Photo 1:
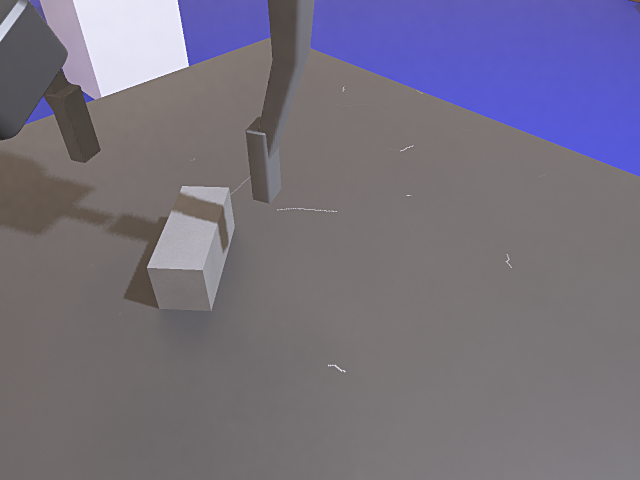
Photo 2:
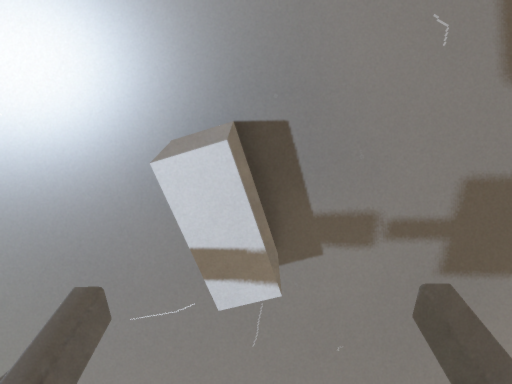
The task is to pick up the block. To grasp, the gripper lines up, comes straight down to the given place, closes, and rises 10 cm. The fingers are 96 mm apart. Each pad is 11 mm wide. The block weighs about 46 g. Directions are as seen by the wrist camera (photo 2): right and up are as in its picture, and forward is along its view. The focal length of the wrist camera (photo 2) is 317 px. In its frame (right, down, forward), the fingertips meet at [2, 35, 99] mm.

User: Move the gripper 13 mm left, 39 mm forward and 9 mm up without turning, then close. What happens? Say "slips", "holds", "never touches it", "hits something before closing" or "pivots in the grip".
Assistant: holds

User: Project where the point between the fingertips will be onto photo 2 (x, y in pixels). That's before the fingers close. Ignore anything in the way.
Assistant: [230, 249]

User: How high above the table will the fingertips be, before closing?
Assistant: 11 mm

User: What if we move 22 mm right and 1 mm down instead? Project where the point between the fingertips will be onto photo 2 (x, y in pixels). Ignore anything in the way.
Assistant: [332, 305]

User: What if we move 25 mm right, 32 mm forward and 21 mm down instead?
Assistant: [320, 325]
